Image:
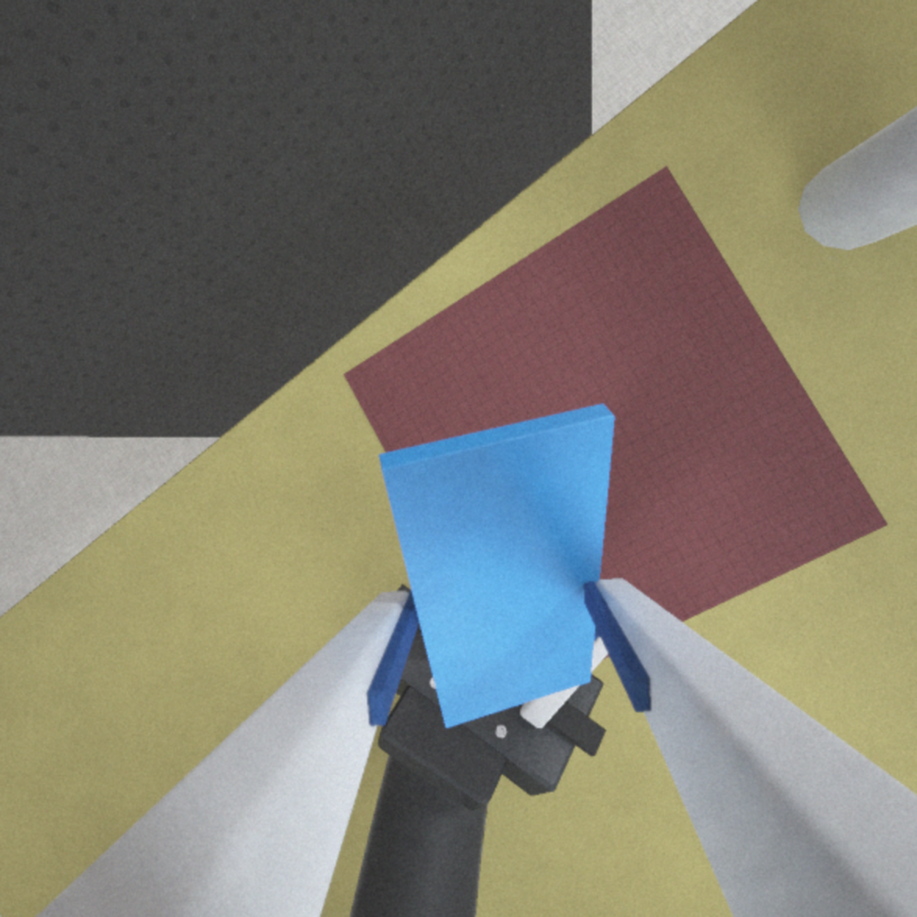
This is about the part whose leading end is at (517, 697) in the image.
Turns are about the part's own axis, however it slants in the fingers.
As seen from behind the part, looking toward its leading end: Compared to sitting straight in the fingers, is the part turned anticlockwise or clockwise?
anticlockwise
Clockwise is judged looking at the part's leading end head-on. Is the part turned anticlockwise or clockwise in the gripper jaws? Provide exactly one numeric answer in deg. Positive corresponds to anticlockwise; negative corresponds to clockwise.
-15
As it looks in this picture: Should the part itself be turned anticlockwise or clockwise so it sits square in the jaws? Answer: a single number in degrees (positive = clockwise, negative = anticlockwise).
15
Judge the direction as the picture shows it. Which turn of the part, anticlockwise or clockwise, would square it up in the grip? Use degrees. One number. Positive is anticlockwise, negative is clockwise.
-15
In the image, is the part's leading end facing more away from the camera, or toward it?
away
